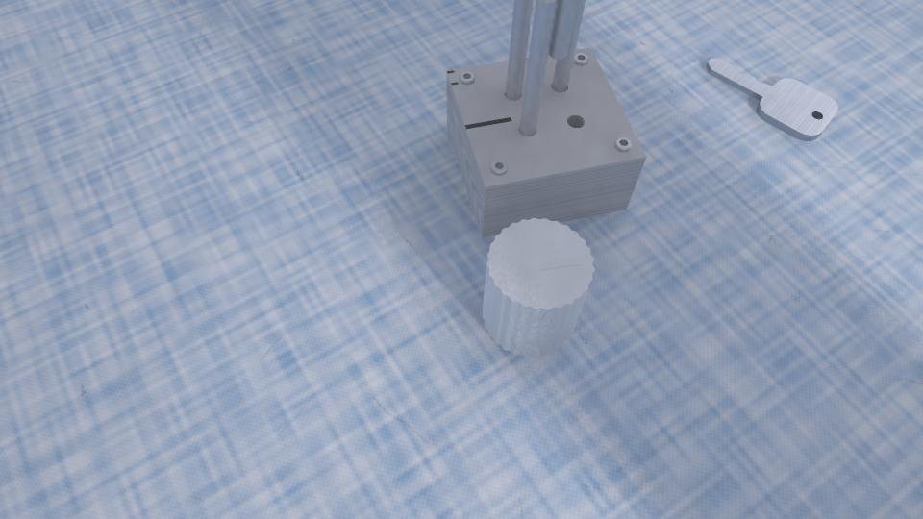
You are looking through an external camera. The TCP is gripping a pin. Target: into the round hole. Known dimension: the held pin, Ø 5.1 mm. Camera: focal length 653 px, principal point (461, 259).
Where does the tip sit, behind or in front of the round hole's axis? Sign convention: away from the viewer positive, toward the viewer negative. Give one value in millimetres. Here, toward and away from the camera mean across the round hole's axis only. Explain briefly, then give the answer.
Tip at (557, 55), round hole at (575, 121)
Gap along the axis ≈ 27.3 mm
Pushed straight in, it lands at (544, 125)
Its miss has a component of 9.7 px toward the viewer
Scale that way ≈ 2.38 px/mm
Offset = 9.7 / 2.38 = 4.1 mm
=> -4.1
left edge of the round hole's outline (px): (567, 120)
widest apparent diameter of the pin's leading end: 13 px
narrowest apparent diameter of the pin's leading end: 8 px
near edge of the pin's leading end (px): (556, 59)
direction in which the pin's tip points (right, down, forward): [-0.02, 0.57, 0.82]
